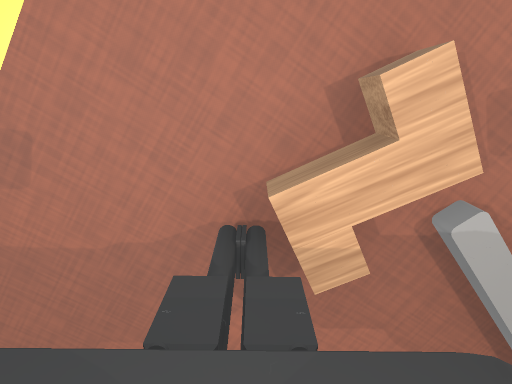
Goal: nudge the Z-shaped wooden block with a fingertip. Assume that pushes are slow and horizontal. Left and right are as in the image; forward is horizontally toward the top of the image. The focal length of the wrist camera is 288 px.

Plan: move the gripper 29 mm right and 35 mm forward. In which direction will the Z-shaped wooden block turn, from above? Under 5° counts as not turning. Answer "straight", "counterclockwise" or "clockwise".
clockwise

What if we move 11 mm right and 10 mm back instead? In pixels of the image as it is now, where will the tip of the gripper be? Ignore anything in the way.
[262, 258]

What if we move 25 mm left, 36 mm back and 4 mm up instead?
[198, 303]
